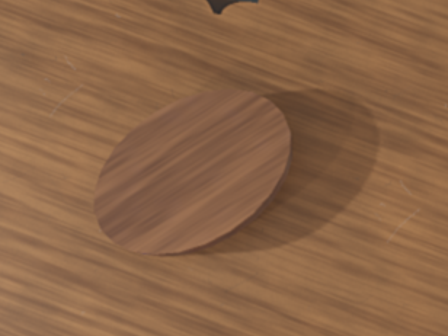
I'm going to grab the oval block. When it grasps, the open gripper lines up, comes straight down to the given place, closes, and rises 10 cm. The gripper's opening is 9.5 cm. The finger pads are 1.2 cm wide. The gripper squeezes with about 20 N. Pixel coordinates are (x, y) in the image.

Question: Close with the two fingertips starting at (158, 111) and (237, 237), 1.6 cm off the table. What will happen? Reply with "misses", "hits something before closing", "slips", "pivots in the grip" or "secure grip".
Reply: secure grip
